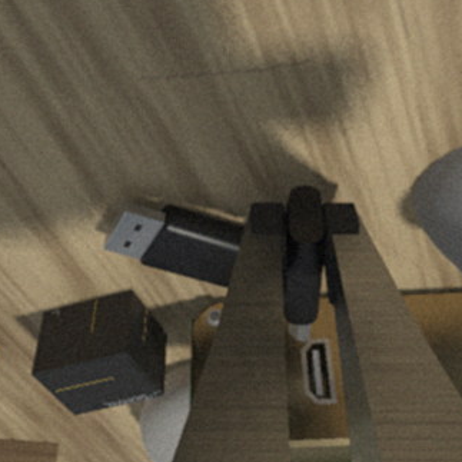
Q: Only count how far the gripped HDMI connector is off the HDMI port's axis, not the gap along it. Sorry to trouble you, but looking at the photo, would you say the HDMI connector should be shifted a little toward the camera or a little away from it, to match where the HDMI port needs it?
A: toward
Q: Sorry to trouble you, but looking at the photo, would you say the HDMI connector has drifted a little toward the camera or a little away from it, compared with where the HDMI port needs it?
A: away
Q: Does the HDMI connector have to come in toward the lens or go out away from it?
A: in
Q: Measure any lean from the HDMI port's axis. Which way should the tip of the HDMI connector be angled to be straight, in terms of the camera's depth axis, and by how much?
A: Toward the camera, 3°
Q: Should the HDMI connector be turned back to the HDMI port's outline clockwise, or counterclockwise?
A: counterclockwise
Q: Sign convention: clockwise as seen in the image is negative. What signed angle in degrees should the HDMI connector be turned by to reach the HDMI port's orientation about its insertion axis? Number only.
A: 3
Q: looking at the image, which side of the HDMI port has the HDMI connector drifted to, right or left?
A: left
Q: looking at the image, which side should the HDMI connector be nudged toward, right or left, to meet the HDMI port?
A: right
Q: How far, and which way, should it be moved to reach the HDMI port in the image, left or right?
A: 5.3 mm right
